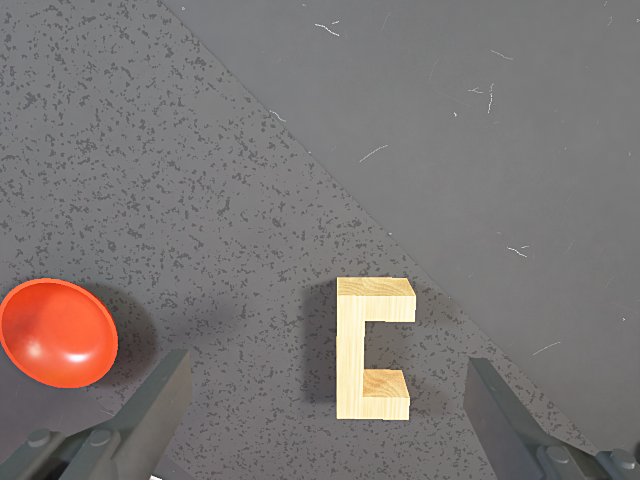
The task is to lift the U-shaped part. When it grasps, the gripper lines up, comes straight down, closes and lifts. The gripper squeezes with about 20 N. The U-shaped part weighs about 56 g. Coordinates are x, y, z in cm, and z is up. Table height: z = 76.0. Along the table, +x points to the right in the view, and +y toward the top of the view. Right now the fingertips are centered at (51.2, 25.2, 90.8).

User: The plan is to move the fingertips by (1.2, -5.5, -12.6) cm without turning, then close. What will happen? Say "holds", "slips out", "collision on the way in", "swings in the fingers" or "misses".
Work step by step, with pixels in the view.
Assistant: Open fingertips: (275, 338) and (417, 342)
Their height above the table: 2.2 cm
Way in: clear.
The fingers overlap it by 1.2 cm from their tips.
Width at the pads: 1.7 cm
Once gripped, the pads press on it head-on.
Weight: about 56 g
Center of mass: (363, 347), 1.2 cm horizontally from the middle of where it's gripped
The pads can hold that.
Answer: holds

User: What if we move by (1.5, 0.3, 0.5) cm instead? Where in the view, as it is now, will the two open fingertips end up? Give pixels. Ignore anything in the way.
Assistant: (229, 376) and (515, 385)
